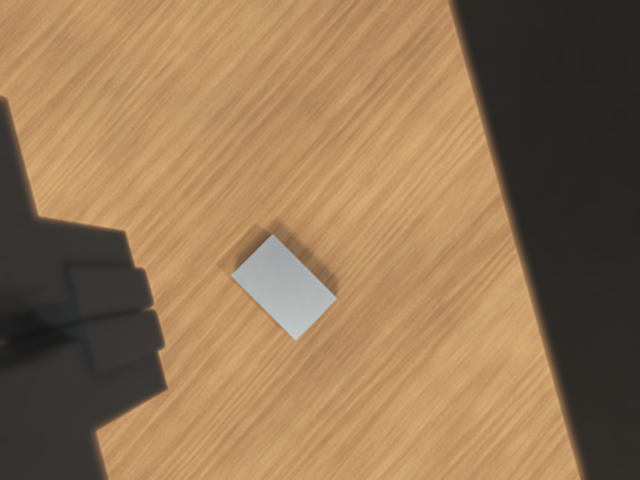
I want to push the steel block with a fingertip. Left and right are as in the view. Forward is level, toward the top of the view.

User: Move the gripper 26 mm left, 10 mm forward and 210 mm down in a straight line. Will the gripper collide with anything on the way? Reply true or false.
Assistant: true
